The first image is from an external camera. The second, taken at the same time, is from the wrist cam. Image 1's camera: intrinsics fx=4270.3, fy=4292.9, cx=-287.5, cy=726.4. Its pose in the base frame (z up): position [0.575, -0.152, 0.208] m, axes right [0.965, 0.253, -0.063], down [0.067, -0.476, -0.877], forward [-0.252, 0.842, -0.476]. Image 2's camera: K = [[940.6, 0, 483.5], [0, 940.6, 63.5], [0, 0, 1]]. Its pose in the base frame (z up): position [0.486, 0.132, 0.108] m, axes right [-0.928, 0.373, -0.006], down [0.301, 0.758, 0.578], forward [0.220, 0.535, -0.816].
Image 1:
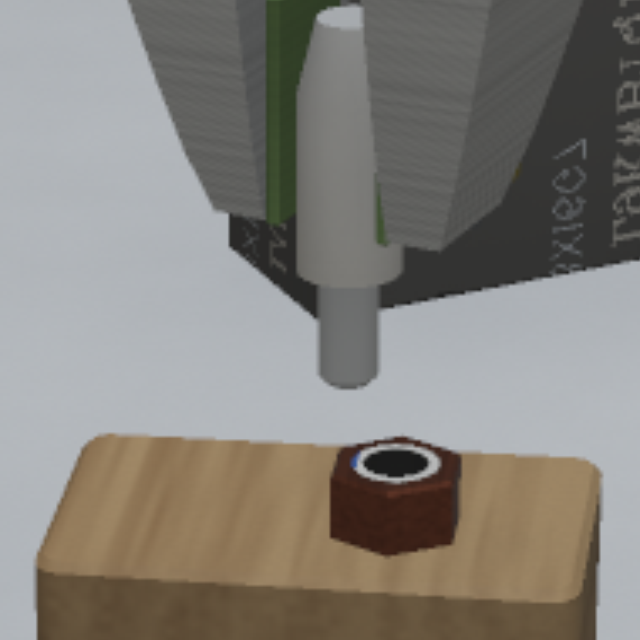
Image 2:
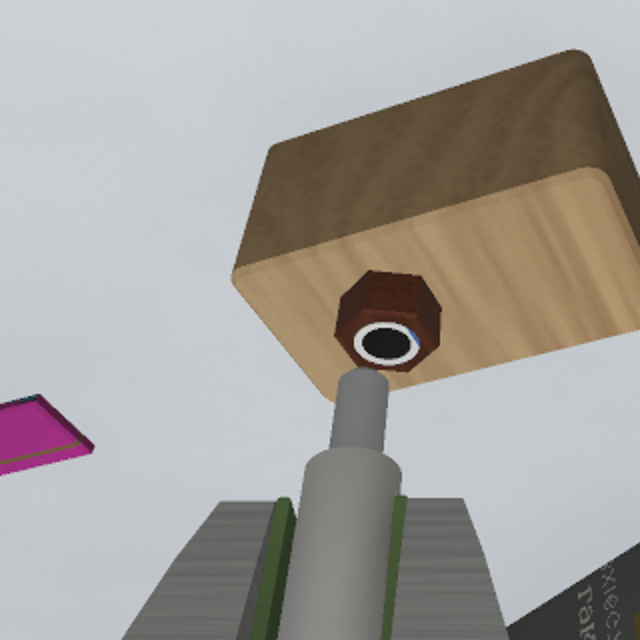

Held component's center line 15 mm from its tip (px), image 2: [348, 513]

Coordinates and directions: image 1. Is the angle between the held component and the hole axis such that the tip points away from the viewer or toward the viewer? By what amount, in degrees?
1° toward

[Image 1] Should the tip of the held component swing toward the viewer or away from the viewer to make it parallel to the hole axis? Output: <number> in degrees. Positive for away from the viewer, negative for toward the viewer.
1
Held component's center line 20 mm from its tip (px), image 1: [350, 174]
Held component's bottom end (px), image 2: [364, 377]
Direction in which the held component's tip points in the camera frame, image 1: [0.06, 0.89, 0.46]
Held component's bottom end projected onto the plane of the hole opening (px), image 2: [376, 287]
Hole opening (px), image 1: [395, 463]
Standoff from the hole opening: 12.8 mm
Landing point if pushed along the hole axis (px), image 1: [347, 507]

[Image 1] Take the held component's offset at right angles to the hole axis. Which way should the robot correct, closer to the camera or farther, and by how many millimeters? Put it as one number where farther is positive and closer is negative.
+9.5 mm
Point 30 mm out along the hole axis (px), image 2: [359, 590]
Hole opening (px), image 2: [386, 343]
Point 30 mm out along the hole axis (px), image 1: [400, 165]
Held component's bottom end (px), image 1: [348, 381]
